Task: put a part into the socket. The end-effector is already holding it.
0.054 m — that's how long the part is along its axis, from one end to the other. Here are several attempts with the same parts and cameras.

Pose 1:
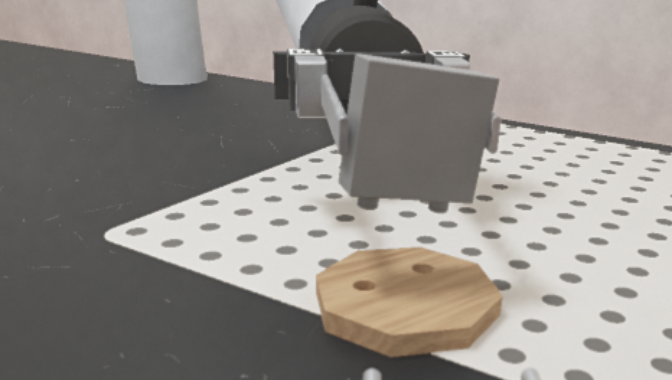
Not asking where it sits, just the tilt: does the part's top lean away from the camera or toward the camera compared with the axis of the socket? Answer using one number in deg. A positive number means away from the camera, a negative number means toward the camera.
4

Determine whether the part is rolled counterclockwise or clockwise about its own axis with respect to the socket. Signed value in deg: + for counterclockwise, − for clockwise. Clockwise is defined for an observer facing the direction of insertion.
-16

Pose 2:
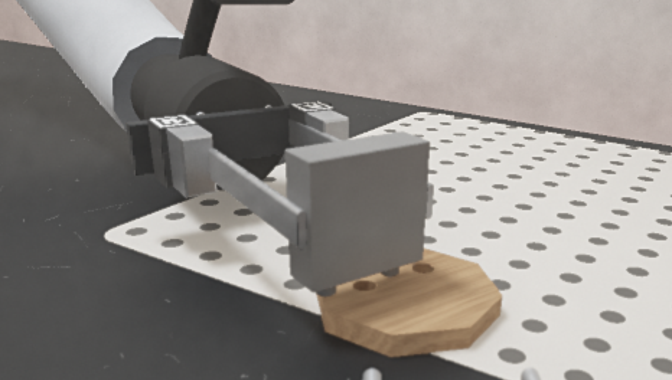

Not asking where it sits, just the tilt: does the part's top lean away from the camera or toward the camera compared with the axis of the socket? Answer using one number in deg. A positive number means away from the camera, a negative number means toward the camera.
0

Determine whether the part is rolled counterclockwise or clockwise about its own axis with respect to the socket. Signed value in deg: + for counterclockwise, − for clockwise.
1

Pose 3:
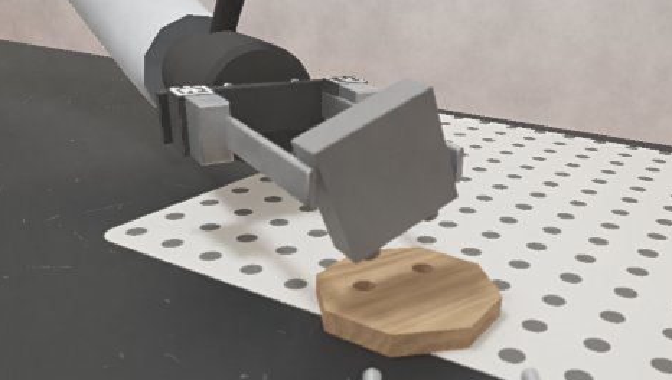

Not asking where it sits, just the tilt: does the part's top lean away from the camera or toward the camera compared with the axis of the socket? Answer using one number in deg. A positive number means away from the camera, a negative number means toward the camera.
-14

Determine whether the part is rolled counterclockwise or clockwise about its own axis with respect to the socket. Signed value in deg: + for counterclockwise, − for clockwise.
-1

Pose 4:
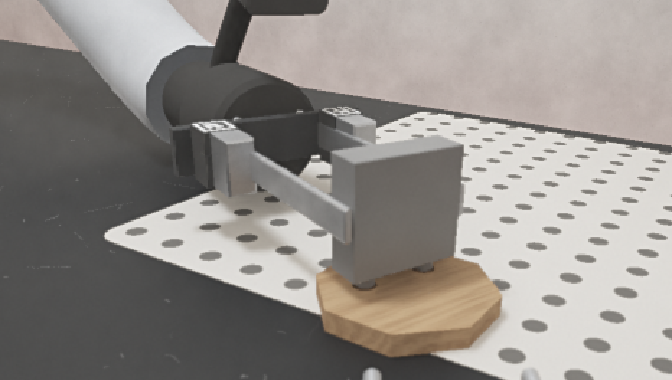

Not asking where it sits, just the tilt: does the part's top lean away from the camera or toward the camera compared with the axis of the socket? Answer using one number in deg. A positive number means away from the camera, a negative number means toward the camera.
0

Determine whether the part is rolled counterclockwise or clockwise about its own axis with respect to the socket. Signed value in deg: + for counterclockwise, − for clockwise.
0

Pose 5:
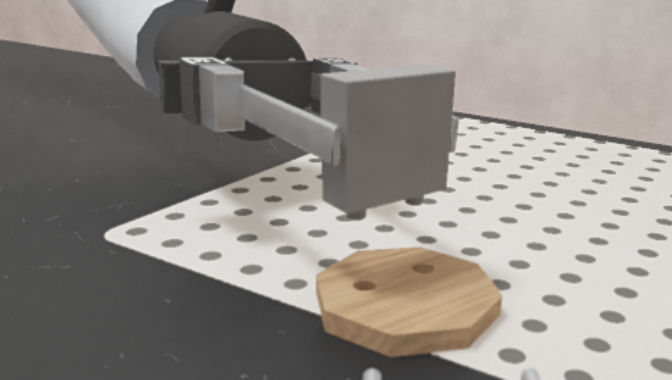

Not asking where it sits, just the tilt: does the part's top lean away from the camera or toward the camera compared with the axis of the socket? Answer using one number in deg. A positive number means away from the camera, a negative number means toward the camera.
0

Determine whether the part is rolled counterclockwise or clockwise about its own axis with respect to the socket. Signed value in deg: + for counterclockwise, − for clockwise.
3

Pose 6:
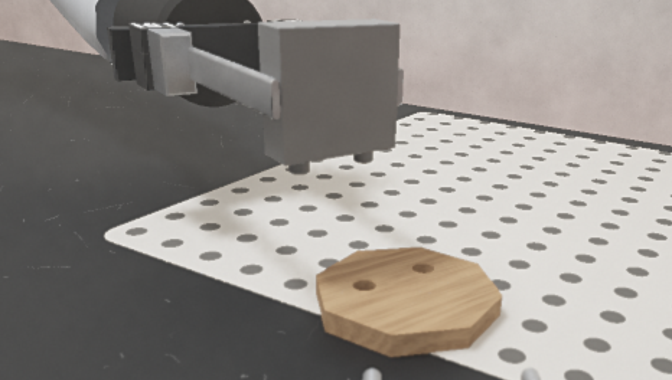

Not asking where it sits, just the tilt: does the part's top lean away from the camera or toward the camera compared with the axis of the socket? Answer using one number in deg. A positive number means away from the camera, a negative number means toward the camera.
0

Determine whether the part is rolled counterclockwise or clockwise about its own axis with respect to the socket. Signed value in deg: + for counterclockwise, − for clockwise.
0

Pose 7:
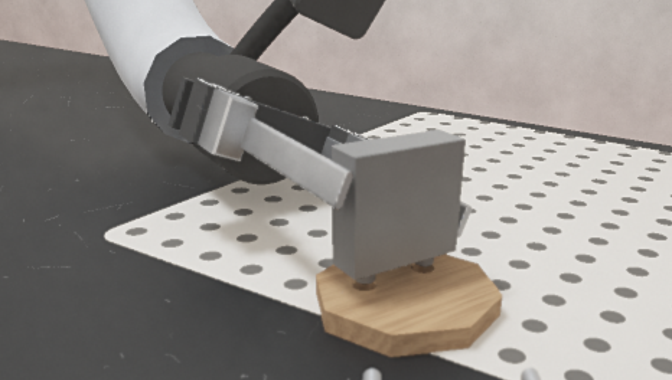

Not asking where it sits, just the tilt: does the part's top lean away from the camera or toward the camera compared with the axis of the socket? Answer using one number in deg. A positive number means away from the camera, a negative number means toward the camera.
0

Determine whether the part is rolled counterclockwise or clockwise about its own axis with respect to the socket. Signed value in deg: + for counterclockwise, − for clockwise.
0

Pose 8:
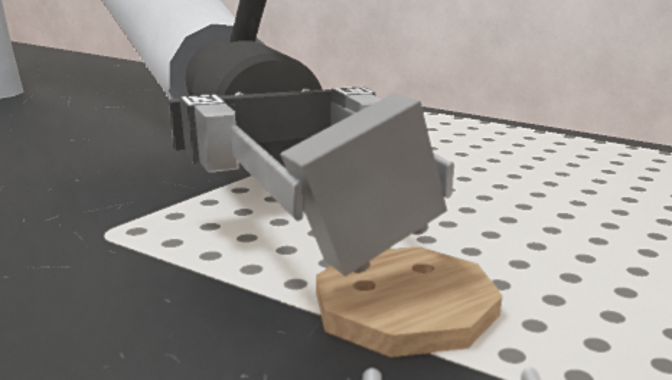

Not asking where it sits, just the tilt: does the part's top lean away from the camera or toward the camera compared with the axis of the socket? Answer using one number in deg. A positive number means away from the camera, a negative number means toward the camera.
-11

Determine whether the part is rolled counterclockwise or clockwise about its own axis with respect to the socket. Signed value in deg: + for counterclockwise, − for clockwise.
-1
